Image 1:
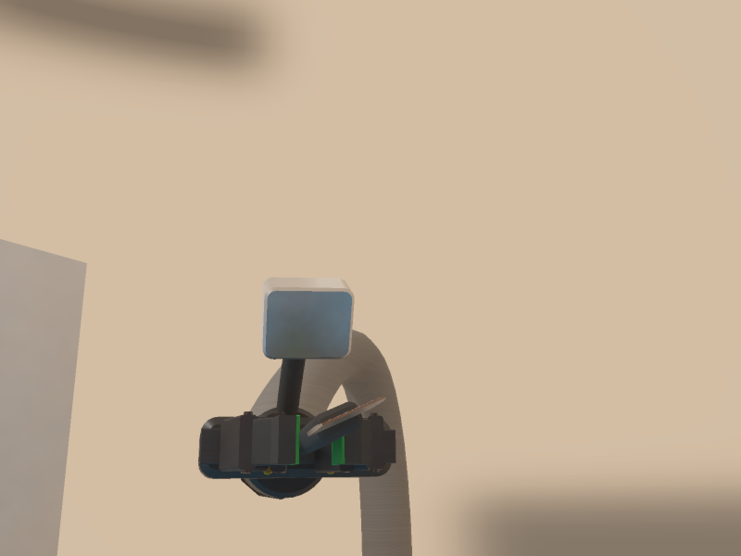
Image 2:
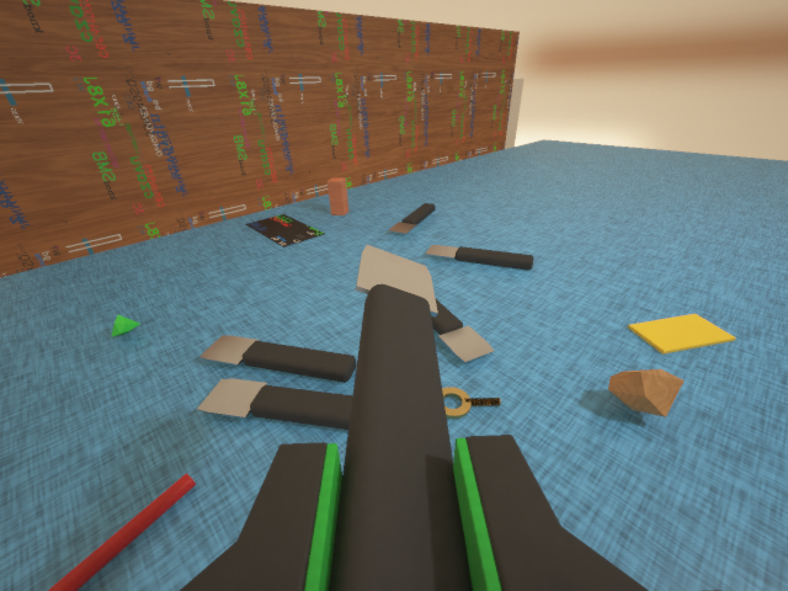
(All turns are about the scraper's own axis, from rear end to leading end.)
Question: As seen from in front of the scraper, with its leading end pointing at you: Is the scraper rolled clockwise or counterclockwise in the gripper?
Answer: counterclockwise
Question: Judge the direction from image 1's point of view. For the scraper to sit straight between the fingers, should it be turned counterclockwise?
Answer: no
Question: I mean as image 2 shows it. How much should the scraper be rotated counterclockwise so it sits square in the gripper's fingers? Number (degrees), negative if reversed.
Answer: 24
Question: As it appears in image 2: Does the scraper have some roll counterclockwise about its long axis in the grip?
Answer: no
